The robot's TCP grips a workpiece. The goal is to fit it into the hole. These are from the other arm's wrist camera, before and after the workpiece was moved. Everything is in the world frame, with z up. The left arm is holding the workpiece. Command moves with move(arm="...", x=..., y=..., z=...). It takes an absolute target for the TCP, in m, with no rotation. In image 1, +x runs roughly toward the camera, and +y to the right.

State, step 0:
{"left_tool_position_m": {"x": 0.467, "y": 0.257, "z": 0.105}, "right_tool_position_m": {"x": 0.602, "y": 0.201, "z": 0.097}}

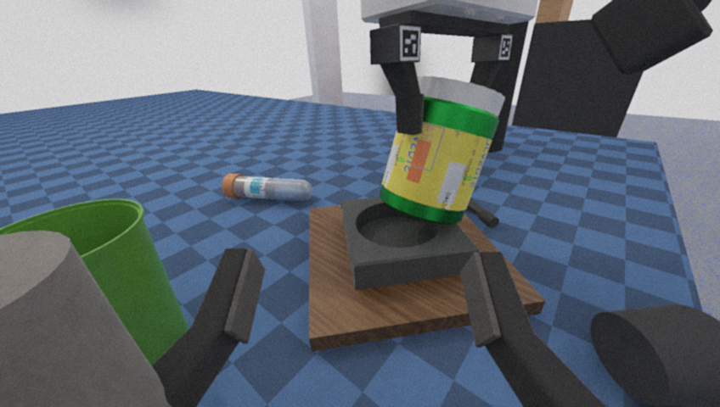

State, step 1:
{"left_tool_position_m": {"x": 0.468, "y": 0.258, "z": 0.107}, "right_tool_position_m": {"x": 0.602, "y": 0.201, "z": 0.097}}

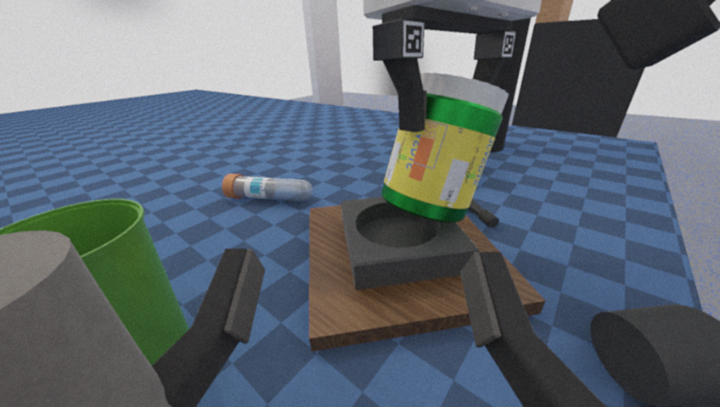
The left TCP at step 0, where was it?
{"x": 0.467, "y": 0.257, "z": 0.105}

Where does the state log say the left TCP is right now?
{"x": 0.468, "y": 0.258, "z": 0.107}
